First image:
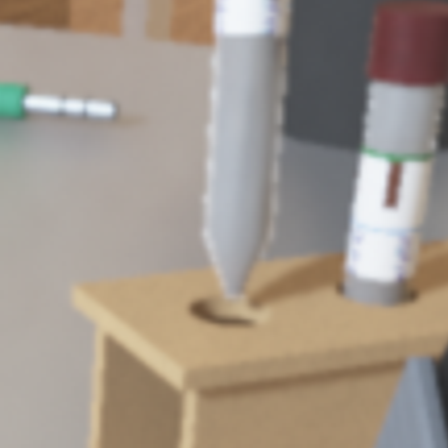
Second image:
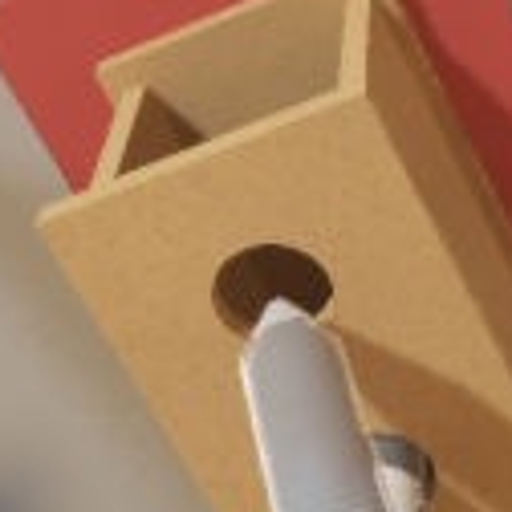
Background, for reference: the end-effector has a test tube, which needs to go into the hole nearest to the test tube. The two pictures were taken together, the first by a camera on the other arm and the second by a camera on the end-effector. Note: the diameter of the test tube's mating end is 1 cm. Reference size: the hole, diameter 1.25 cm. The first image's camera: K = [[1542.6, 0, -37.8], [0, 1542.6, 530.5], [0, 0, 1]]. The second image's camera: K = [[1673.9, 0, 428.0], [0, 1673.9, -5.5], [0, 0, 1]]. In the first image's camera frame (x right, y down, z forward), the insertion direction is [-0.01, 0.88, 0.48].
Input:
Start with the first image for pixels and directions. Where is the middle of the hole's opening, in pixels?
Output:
(230, 311)
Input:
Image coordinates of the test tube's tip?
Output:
(234, 298)
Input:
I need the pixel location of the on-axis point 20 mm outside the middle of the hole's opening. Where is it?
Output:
(243, 178)
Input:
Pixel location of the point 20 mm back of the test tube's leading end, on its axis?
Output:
(243, 161)
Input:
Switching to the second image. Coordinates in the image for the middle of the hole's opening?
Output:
(273, 296)
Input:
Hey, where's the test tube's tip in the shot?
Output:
(278, 309)
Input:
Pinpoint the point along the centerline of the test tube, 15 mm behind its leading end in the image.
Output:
(303, 398)
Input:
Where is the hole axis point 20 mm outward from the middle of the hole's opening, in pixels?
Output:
(255, 420)
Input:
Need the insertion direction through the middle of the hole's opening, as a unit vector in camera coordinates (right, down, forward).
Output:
[-0.01, -0.40, 0.91]
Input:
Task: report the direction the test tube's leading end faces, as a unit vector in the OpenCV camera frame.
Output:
[-0.23, -0.39, 0.89]
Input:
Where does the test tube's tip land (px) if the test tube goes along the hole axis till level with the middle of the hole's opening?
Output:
(280, 300)
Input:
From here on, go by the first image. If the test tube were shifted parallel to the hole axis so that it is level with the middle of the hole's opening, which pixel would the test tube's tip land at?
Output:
(233, 309)
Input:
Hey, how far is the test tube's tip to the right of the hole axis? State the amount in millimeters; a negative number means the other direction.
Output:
0.4
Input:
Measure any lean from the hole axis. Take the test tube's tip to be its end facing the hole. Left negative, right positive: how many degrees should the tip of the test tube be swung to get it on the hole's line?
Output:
-2.1°
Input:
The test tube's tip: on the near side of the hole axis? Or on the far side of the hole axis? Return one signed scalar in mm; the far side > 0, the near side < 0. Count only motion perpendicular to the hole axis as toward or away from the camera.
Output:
0.8
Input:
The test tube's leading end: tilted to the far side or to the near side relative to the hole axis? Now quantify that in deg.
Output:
12.9 degrees to the near side
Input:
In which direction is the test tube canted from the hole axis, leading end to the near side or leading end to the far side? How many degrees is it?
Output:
12.9 degrees to the near side
